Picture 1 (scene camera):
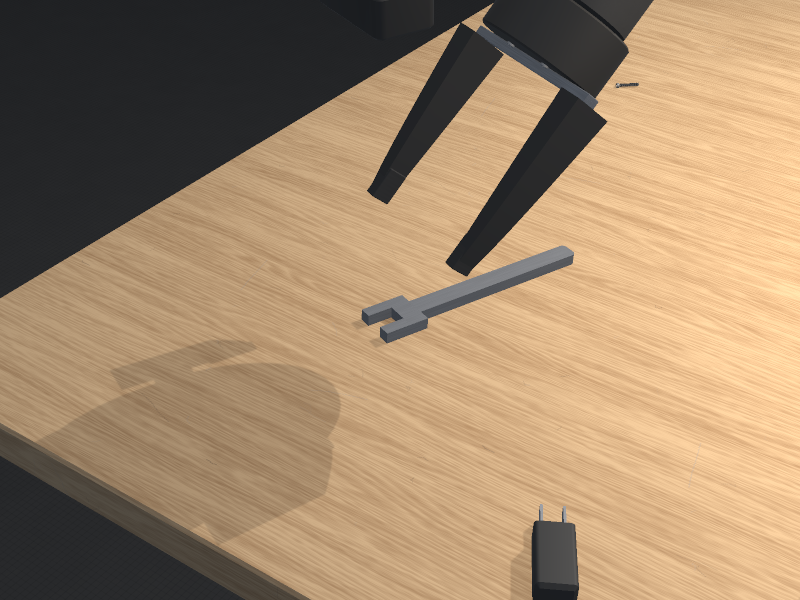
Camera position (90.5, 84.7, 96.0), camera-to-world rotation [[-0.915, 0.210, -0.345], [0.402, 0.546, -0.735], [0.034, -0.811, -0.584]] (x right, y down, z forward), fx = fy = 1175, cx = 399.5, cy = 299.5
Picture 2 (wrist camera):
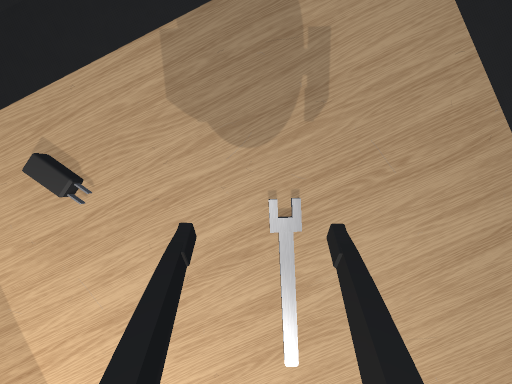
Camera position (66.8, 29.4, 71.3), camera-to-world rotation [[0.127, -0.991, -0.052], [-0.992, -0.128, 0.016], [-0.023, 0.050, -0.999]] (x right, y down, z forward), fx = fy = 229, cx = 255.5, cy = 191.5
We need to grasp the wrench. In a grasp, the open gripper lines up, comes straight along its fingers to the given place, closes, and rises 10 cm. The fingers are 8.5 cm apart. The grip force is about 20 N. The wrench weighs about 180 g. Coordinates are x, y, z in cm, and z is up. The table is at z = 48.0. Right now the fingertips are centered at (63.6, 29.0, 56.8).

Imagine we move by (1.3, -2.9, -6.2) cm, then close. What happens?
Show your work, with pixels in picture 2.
Open fingertips: (248, 205) and (342, 205)
Their height above the table: 2.6 cm
Way in: clear.
Between the pads: nothing. They close 2.1 cm to the side of it.
Answer: The fingers miss it, and close on air.

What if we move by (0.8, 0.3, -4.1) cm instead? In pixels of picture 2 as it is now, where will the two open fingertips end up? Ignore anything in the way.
(207, 208) and (311, 209)

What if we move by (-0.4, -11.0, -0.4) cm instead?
(362, 256) and (495, 257)
